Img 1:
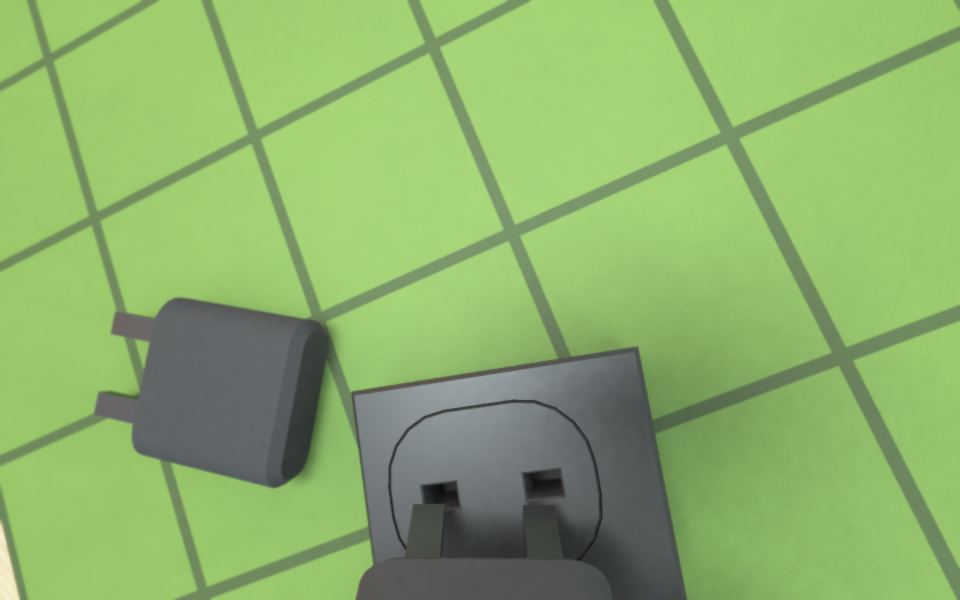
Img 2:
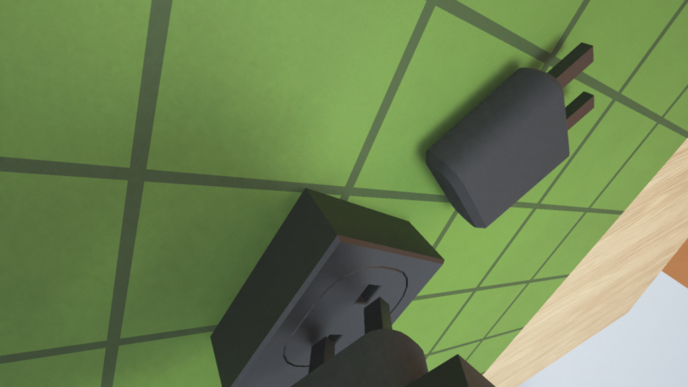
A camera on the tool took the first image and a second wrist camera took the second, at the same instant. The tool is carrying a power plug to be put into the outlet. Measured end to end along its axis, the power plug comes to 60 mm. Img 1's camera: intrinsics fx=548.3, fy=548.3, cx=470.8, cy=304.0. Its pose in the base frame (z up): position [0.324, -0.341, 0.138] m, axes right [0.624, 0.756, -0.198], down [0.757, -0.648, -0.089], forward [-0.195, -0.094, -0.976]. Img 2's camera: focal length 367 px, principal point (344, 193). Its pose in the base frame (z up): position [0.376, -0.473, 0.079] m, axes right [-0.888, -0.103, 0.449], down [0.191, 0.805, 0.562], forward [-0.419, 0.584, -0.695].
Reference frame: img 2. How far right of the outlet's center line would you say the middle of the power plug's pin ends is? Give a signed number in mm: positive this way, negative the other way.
-0.6
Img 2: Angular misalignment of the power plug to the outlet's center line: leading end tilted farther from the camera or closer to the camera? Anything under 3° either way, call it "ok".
farther
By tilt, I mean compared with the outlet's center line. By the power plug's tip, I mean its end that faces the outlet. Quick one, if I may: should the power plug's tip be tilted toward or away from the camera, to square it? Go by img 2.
Toward
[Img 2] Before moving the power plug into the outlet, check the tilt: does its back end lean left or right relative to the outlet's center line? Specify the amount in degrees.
left, 21°
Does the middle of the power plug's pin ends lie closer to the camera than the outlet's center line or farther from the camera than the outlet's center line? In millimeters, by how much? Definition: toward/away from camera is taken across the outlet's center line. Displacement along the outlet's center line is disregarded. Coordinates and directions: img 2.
closer, 3.2 mm
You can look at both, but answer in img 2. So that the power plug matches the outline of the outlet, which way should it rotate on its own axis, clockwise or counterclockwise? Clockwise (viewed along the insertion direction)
counterclockwise
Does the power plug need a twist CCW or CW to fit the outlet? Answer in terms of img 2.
It needs a 12° twist CCW.
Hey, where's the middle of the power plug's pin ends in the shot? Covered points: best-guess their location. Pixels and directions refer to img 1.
(483, 510)
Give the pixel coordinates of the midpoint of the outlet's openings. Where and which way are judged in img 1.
(490, 490)
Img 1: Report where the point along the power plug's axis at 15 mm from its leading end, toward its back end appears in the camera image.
(483, 573)
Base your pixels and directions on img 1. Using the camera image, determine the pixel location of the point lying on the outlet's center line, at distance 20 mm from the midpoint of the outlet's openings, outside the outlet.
(472, 519)
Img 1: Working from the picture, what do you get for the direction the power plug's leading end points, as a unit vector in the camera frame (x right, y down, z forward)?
[0.02, -0.41, 0.91]
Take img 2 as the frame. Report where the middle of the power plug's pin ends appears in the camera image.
(349, 325)
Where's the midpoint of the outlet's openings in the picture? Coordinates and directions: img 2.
(348, 319)
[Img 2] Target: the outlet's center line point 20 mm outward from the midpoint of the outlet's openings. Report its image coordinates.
(381, 378)
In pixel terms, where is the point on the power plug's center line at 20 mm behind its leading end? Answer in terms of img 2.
(348, 384)
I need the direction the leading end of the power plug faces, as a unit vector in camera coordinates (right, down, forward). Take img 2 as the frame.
[0.02, -0.41, 0.91]
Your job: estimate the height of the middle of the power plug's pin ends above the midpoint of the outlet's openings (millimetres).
3.3 mm
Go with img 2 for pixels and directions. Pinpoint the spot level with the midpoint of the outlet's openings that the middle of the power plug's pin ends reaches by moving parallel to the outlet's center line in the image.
(344, 316)
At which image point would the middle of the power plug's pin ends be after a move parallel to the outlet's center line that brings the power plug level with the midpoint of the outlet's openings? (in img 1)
(486, 505)
